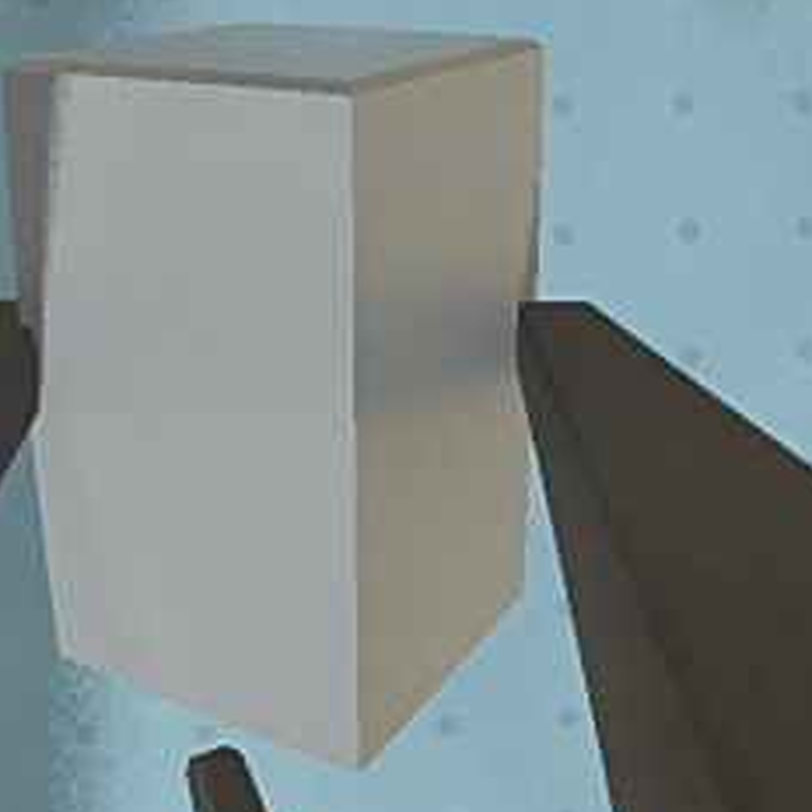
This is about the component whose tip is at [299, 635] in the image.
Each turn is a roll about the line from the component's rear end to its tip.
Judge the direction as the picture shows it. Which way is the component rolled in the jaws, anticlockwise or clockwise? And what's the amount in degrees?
Clockwise, 30°

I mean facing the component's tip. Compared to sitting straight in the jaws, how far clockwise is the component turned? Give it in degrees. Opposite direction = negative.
-30

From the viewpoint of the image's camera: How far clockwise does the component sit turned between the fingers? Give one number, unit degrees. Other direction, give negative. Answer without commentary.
30

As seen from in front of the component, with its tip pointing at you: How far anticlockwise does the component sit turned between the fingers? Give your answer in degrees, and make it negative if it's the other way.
30
